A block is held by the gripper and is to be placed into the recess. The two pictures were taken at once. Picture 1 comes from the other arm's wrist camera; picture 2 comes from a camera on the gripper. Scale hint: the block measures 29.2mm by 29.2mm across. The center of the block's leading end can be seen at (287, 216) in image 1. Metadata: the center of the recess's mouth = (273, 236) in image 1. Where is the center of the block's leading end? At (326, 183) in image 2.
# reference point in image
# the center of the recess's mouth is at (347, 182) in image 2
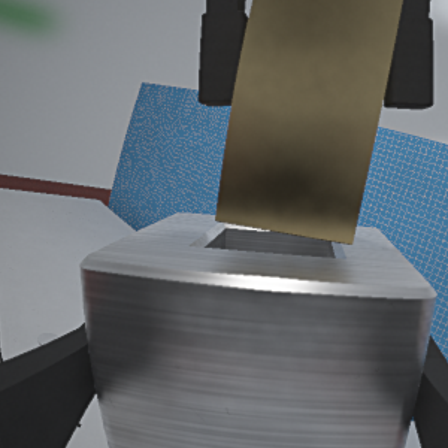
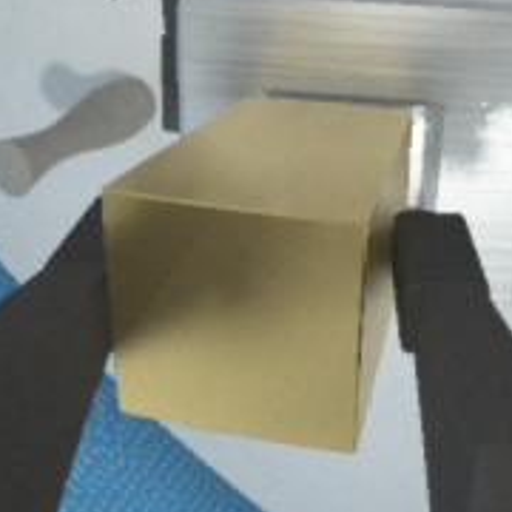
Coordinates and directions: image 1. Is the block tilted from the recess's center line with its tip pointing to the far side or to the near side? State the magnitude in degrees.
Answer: far side, 6°
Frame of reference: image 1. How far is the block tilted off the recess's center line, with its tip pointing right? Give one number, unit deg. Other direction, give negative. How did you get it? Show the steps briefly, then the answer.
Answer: Tip at (287, 216)
50 mm back along its center line: (326, 11)
If it were straight, that would be at (305, 14)
The difference has a component of 19.4 px right
At about 4.2 px/mm, that's 19.4 / 4.2 = 4.6 mm
Its rear end leans asin(4.6 / 50) = 5° that way, so its tip points left
Answer: -5
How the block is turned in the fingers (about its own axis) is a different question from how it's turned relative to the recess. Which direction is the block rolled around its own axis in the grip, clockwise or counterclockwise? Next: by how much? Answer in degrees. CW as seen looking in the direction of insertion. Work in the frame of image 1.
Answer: clockwise, 1°
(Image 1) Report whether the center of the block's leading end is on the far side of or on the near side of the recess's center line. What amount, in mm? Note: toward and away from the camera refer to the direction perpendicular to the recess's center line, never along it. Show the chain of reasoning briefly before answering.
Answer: Image 1: tip at (287, 216), recess at (273, 236)
Image 2: tip at (326, 183), recess at (347, 182)
Let g be the gap along the axis, d the offset away from image 1's camera, and s the offset to the right in image 1
s ≈ 3.2 mm
In image 1 it looks 5.1 mm out along the axis: 0.98 g + 0.21 d = 5.1
In image 2 it looks 0.8 mm out along the axis: 0.4 g + 0.9 d + 0.17 s = 0.8
Solving: g = 5.7 mm, d = -2.2 mm
Answer: near side, 2.2 mm
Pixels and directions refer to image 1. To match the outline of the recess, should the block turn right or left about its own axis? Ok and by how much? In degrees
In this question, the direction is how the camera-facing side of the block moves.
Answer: 0°
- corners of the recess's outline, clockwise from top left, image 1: (198, 245), (226, 222), (330, 230), (338, 256)
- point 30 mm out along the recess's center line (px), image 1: (282, 115)
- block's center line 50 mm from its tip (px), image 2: (243, 308)
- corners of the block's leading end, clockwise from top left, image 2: (249, 95), (414, 109), (403, 267), (246, 248)
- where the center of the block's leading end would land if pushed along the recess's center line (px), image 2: (329, 170)
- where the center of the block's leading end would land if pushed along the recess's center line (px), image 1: (285, 239)
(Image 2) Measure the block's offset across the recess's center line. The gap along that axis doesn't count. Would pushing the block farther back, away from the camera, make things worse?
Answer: No
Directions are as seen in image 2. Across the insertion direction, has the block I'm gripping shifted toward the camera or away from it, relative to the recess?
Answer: It has shifted toward the camera.
